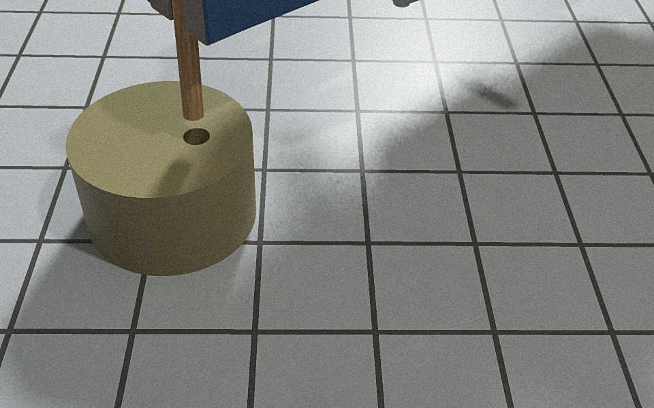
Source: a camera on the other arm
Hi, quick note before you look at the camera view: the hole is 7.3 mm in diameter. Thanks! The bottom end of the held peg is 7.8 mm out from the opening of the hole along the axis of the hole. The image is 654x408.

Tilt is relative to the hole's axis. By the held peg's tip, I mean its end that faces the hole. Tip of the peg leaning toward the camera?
Yes
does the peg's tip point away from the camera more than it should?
no
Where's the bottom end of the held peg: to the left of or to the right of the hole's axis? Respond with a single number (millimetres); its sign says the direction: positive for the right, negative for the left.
-0.1
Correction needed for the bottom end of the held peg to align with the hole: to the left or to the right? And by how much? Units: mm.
Right, 0.1 mm
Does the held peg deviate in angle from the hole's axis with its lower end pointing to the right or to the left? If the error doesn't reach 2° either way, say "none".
none
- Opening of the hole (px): (196, 136)
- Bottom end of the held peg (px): (193, 114)
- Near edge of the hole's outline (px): (197, 144)
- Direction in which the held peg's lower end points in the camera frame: [-0.05, 0.74, 0.67]
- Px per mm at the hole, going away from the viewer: 2.3
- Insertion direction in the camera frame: [-0.03, 0.71, 0.70]
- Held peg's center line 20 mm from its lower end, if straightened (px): (185, 50)
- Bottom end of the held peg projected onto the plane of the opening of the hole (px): (196, 137)
